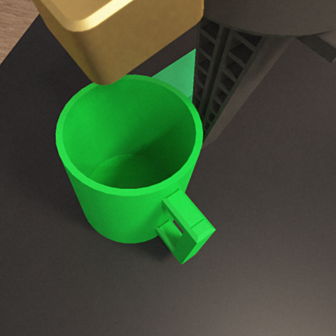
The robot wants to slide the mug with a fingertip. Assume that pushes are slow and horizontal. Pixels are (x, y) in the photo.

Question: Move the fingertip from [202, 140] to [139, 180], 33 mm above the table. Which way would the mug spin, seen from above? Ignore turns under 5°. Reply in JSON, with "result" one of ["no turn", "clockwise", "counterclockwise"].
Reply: {"result": "no turn"}
